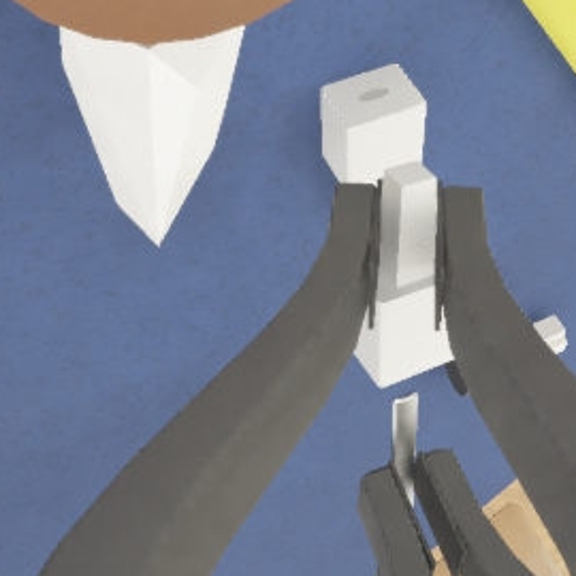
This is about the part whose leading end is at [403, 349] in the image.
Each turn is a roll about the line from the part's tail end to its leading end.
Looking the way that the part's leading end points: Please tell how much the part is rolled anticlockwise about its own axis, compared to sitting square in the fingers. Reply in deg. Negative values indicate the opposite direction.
+31

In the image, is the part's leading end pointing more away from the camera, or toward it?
away

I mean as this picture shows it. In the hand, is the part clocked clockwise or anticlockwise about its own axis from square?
anticlockwise

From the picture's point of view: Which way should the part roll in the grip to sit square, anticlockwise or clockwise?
clockwise
